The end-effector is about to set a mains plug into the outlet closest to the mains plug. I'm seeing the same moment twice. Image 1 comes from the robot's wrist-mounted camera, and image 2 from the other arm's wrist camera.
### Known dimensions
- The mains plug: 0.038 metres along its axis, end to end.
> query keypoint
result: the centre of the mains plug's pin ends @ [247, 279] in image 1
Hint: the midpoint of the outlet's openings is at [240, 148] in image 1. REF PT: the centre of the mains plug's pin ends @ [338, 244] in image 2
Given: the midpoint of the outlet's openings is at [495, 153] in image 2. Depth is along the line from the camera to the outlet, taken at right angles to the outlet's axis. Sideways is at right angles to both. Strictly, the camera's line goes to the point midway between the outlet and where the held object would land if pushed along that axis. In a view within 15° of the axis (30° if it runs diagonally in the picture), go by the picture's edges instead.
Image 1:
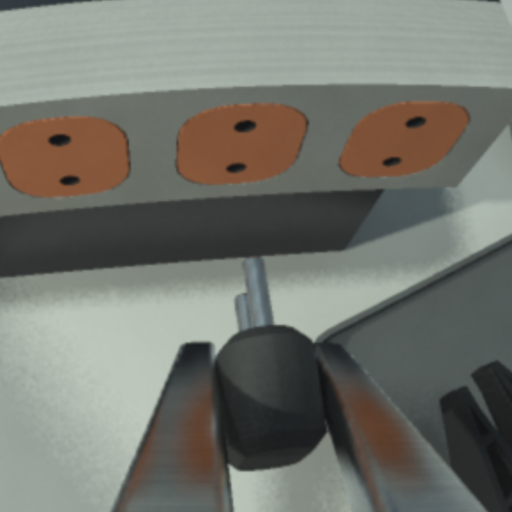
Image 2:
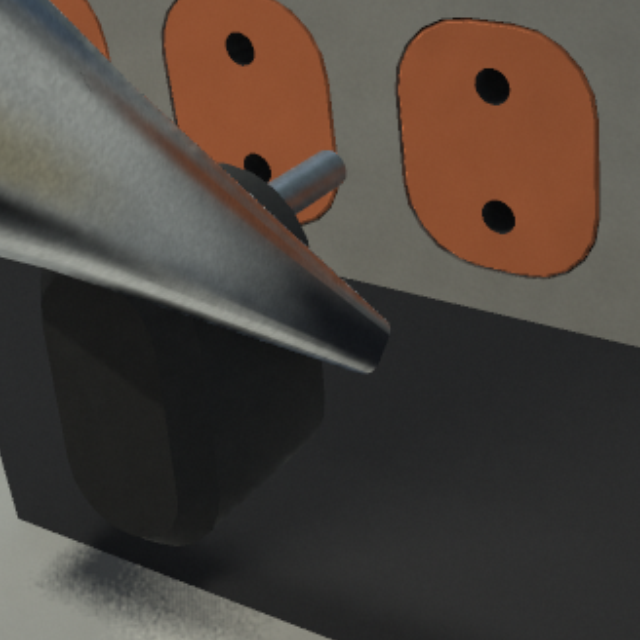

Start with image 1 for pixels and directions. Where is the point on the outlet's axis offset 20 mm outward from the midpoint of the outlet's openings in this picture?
[252, 226]
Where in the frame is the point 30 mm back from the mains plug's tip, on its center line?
[268, 419]
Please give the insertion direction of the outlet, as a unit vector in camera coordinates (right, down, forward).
[-0.09, -0.96, 0.26]
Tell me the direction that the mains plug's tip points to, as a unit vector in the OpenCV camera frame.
[-0.10, -0.94, 0.32]
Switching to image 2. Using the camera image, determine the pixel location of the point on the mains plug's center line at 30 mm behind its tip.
[167, 368]
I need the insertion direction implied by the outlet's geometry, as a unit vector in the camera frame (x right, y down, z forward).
[0.48, -0.45, 0.75]
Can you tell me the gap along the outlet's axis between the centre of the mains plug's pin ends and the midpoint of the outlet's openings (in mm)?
33 mm
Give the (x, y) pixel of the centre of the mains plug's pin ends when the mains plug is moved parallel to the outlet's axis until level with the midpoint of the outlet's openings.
[473, 131]
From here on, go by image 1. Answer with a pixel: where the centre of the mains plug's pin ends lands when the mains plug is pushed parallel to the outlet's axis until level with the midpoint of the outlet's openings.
[228, 143]
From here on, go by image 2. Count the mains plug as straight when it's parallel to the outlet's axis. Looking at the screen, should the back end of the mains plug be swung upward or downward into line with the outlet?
downward
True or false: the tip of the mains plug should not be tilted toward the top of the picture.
False
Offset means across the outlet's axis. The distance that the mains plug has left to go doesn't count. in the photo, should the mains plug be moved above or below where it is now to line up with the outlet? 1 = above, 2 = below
2
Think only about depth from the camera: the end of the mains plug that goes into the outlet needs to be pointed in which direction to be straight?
Toward the camera
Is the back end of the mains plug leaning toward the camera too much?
Yes
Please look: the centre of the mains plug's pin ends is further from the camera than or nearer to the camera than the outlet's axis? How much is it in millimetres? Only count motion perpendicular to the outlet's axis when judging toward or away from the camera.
0 mm
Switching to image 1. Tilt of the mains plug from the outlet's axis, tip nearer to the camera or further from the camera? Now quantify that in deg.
Further, 4°
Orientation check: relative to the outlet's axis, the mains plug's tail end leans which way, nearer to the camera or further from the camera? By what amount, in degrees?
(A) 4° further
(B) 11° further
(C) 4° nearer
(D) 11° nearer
C
